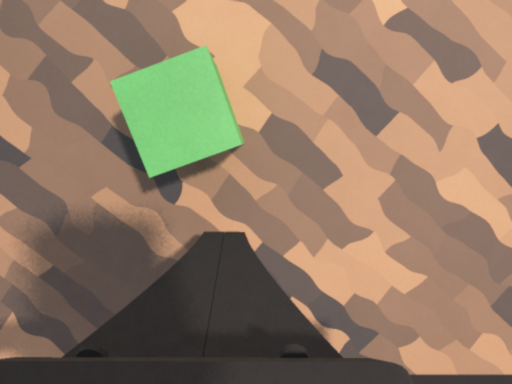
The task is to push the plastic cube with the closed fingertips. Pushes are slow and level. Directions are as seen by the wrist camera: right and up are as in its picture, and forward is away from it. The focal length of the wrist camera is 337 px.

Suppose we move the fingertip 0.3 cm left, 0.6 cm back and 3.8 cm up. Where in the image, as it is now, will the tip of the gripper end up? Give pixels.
(215, 133)

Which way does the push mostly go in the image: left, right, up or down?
up

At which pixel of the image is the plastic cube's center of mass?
(186, 116)

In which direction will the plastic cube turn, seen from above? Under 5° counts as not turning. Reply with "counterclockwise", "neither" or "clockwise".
counterclockwise

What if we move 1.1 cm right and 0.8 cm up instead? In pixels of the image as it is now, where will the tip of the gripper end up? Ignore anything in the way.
(255, 220)

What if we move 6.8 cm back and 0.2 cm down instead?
(183, 326)
